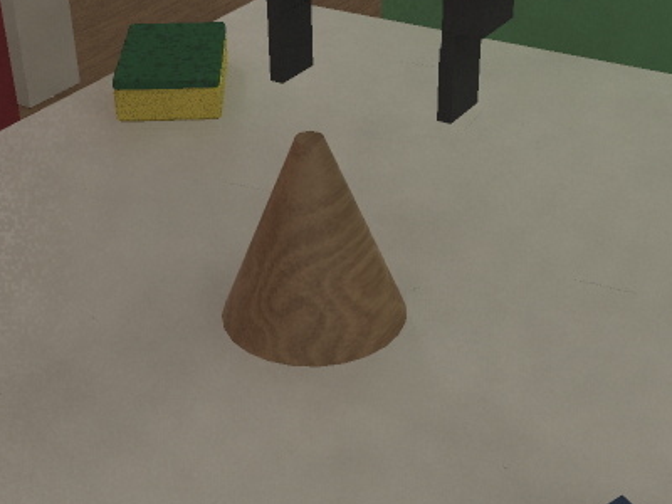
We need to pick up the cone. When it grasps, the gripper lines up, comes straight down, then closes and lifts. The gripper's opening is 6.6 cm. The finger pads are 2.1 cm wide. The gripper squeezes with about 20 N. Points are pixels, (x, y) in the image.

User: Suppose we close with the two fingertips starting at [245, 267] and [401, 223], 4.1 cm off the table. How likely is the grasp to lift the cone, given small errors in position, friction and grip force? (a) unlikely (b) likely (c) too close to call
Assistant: c
